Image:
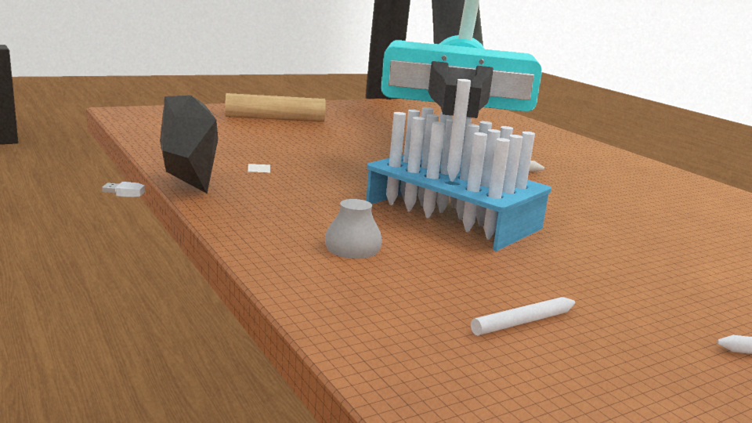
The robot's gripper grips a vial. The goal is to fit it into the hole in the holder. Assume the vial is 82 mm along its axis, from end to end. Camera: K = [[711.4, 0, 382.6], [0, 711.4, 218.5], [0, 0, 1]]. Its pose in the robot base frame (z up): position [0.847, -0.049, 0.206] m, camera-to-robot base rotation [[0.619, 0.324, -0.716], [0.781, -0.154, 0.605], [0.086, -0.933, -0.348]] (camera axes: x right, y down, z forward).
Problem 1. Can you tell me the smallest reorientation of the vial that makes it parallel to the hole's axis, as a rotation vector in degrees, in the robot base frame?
[0, 0, 0]

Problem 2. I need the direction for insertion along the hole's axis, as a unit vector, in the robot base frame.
[0.00, 0.00, -1.00]

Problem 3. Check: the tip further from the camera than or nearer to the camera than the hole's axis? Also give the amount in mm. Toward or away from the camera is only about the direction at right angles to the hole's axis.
Hard to tell from this view: probably between 6 mm nearer and 6 mm further. A closer look or another angle would help.
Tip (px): (452, 180)
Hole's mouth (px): (452, 182)
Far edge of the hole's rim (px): (452, 180)
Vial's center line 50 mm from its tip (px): (459, 120)
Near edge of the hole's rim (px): (452, 184)
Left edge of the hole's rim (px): (445, 181)
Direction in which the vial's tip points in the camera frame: [-0.08, 0.93, 0.35]
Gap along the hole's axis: 2 mm
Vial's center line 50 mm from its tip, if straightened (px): (459, 120)
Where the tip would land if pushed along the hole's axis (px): (451, 182)
